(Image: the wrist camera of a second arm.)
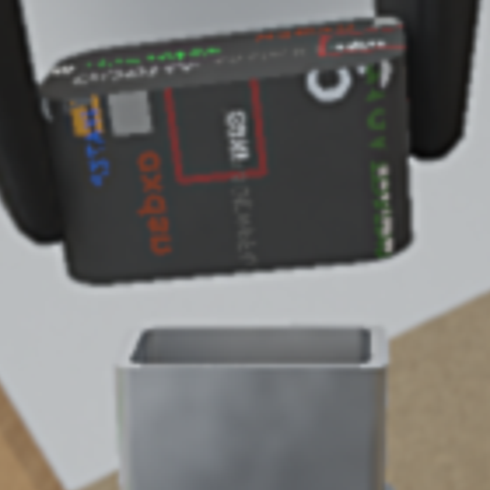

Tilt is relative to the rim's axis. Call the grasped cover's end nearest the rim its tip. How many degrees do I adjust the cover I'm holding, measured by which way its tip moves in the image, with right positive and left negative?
-6°
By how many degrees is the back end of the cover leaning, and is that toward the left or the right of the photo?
6°, toward the left.
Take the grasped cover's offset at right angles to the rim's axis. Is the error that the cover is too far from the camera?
No
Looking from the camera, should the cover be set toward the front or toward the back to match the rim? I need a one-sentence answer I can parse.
It should be set toward the back.
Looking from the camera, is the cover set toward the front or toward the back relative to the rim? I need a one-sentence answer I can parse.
It is set toward the front.
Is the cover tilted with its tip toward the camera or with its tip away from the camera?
It's tilted 5° with its tip away from the camera.
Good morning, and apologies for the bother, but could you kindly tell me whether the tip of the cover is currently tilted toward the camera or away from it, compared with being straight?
Away
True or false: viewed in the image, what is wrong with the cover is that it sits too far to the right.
False
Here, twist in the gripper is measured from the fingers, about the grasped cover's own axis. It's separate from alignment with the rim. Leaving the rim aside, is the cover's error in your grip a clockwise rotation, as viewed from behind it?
Yes
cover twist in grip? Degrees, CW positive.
+22°
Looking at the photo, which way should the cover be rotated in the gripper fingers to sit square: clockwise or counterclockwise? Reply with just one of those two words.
counterclockwise
